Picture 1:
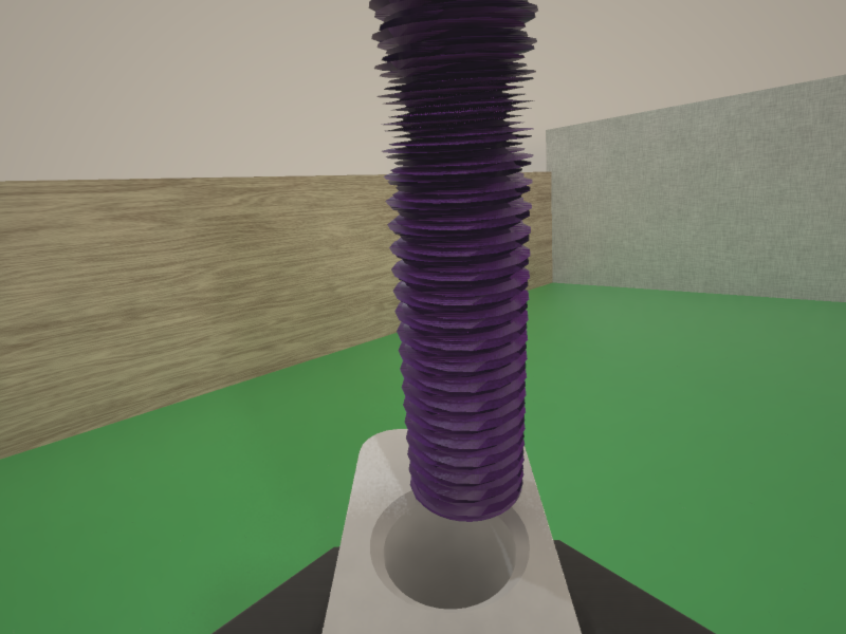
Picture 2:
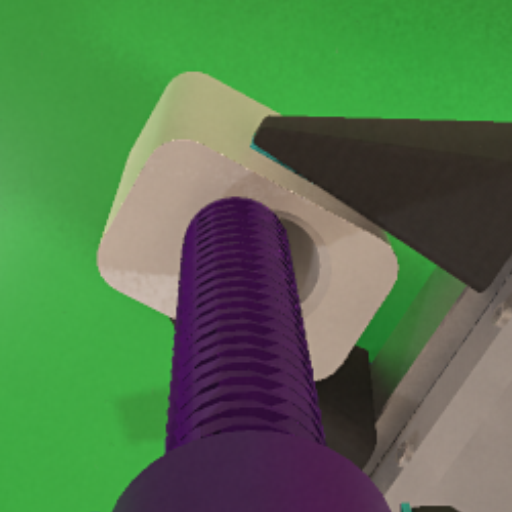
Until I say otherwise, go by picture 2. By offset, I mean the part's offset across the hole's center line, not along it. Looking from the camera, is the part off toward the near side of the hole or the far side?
Near side

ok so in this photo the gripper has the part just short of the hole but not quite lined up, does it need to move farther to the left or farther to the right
farther to the right

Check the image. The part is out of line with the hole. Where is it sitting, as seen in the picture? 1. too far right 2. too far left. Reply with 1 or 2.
2

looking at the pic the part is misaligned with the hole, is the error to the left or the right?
to the left
